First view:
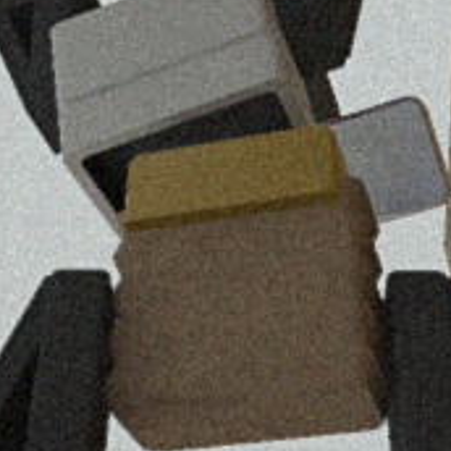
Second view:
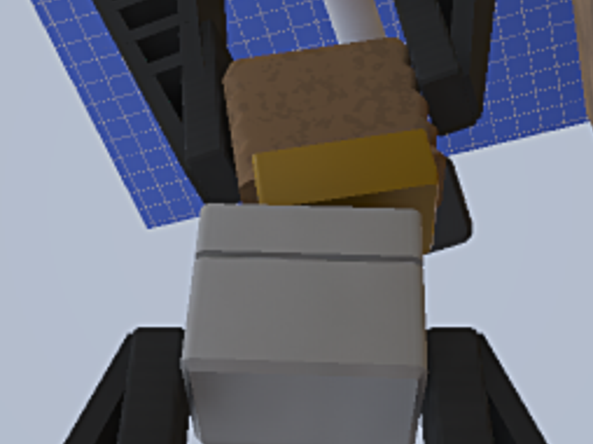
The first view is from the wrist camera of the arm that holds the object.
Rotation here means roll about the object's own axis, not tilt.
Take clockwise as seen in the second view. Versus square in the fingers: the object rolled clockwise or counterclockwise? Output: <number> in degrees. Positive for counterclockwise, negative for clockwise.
-16
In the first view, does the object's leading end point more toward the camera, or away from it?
away
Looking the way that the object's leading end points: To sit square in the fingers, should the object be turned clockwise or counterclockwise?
clockwise
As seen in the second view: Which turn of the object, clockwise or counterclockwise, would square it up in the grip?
counterclockwise
